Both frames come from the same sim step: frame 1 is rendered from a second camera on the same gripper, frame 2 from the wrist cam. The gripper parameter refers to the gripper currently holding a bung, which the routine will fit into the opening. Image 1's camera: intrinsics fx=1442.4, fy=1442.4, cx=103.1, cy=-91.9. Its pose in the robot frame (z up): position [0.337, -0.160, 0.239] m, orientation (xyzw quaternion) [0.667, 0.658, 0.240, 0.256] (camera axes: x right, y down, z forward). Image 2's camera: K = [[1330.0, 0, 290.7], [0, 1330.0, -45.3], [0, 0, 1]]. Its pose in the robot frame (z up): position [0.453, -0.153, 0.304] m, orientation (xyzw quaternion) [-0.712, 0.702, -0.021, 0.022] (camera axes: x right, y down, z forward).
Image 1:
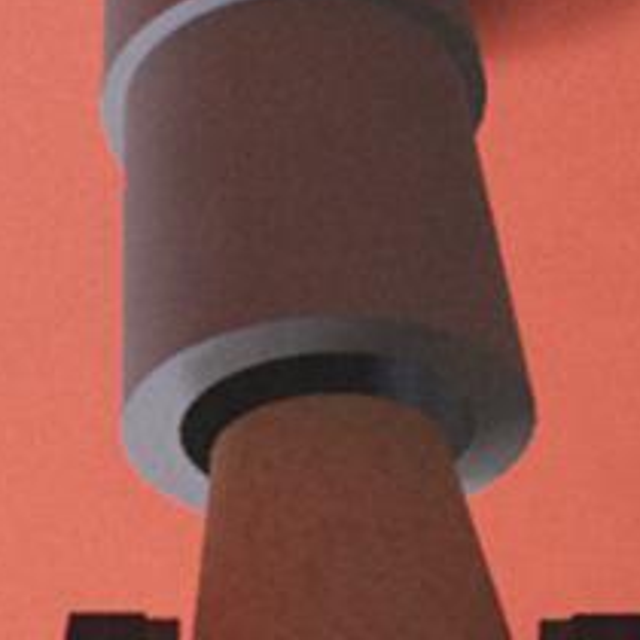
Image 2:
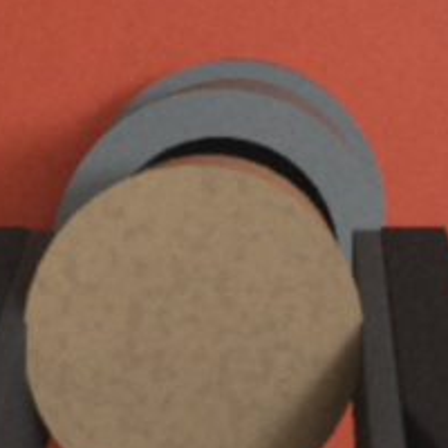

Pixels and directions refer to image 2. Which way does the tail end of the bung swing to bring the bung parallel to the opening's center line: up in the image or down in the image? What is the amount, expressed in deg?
0.0°
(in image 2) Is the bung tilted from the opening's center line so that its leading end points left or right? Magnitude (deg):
0.0°
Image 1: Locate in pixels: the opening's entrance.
[326, 433]
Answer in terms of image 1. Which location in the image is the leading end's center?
[329, 456]
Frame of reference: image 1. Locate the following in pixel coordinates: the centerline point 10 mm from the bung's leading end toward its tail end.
[344, 599]
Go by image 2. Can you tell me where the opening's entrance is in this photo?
[219, 257]
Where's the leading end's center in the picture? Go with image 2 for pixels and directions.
[217, 260]
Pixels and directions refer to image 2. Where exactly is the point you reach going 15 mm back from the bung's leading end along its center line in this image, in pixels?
[207, 293]
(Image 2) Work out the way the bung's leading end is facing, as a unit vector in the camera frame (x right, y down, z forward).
[0.00, 0.06, 1.00]
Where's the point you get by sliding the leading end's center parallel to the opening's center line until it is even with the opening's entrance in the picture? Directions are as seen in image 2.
[219, 257]
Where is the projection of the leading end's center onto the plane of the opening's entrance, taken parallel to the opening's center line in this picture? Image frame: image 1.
[326, 433]
